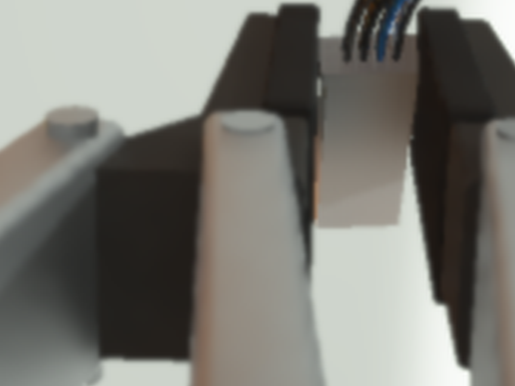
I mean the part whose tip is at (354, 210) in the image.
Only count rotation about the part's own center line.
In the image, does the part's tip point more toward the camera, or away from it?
Away
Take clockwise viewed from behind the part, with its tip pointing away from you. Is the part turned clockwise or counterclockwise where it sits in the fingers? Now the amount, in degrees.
Counterclockwise, 7 degrees
